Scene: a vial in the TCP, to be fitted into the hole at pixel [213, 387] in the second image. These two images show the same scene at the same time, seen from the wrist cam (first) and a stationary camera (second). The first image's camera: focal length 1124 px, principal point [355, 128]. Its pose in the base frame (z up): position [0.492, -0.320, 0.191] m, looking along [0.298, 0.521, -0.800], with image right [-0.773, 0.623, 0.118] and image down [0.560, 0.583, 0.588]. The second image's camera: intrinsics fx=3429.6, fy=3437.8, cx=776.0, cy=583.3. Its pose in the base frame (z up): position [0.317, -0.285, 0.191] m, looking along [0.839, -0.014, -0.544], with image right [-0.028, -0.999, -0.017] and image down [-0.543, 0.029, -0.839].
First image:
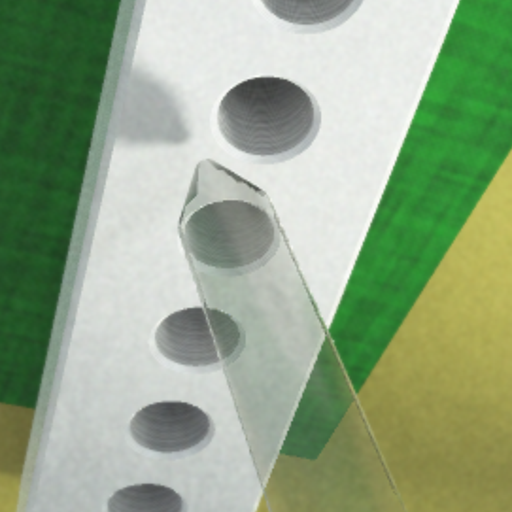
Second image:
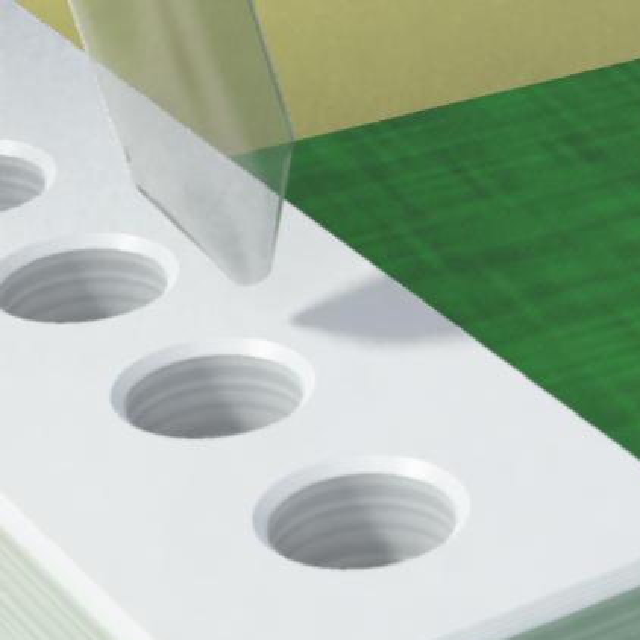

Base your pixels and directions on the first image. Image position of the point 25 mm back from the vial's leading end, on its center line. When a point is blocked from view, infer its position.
[252, 289]

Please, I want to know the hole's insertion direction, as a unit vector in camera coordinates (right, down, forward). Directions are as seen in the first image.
[-0.12, -0.59, 0.80]

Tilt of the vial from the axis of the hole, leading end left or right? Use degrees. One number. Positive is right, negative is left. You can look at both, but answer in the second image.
+10

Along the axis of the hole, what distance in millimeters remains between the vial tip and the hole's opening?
5 mm

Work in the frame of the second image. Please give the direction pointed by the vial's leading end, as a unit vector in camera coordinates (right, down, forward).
[0.16, 0.73, 0.66]

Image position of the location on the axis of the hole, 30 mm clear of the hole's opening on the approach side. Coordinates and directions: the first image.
[279, 265]

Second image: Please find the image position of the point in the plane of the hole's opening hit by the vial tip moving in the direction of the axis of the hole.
[257, 328]

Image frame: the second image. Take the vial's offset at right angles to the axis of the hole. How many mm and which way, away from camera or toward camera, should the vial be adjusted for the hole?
9 mm toward the camera.

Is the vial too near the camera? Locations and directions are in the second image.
No

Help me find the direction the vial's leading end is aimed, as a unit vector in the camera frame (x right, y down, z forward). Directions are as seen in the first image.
[-0.33, -0.57, 0.75]

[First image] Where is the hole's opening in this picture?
[266, 120]

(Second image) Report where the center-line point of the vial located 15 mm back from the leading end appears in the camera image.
[199, 116]

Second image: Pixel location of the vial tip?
[251, 272]

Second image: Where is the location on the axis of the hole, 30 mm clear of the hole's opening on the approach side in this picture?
[169, 26]

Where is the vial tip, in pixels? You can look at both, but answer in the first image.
[206, 168]

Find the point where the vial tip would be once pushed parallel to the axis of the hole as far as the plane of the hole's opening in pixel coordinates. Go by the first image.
[205, 146]

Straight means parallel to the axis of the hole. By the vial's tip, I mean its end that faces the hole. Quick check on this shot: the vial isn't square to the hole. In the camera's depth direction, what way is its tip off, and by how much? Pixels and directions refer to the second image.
Away from the camera, 8°

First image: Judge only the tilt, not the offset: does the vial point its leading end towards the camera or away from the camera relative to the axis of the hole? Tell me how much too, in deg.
1° towards

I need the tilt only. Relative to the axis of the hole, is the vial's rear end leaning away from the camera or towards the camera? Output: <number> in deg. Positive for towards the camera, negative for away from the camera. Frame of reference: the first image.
-1

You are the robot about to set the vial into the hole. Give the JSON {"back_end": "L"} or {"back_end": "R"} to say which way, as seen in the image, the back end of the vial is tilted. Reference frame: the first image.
{"back_end": "R"}

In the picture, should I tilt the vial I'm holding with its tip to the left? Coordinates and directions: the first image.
No
